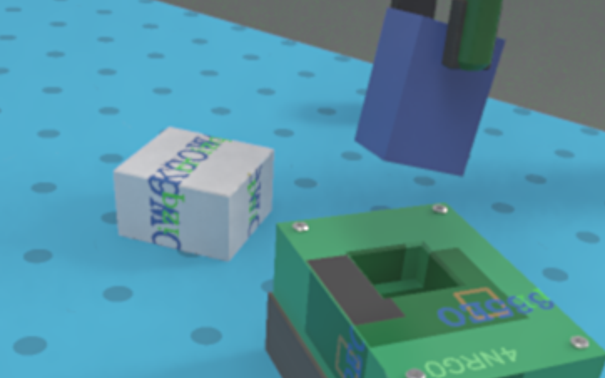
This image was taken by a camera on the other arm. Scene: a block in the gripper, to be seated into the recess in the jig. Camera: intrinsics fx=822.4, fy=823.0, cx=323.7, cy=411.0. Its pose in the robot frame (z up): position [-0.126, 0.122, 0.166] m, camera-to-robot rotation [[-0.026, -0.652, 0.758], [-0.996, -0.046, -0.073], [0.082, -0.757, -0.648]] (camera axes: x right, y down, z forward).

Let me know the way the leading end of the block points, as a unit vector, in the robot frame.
[-0.23, 0.16, -0.96]
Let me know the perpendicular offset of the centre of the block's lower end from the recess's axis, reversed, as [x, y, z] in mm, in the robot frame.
[-4.3, -3.4, 0.0]
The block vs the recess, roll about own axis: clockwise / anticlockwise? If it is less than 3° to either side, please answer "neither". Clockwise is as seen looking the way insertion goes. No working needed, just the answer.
Clockwise
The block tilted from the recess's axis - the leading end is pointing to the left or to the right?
Left
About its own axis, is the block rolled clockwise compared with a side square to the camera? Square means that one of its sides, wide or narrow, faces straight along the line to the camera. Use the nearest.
No
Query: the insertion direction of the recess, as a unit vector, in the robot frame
[0.00, 0.00, -1.00]
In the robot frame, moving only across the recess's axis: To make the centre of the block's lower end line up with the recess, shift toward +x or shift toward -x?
-x
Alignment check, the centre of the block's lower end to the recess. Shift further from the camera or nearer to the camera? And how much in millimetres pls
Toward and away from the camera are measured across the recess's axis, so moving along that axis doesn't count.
4 mm nearer
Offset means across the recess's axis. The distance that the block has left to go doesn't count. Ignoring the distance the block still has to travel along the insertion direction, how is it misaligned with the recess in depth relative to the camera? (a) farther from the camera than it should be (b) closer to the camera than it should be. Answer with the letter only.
a
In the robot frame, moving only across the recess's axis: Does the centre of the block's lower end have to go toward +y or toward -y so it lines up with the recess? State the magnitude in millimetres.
3 mm -y
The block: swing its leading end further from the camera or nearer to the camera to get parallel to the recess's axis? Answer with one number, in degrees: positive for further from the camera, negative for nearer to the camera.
15
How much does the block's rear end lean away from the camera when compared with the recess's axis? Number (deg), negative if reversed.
15
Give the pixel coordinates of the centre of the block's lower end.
[407, 158]
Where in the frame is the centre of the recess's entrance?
[404, 268]
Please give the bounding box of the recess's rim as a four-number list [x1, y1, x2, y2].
[349, 242, 461, 296]
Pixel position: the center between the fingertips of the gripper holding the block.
[435, 54]
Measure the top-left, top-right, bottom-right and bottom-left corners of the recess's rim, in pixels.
[349, 253], [421, 242], [461, 284], [385, 296]
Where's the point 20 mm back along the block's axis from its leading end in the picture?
[429, 78]
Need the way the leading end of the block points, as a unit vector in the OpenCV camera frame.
[-0.24, 0.87, 0.44]
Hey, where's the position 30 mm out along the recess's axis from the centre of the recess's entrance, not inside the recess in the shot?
[421, 167]
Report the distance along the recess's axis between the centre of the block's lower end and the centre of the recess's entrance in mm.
30 mm
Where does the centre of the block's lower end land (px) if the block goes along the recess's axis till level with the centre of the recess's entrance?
[391, 259]
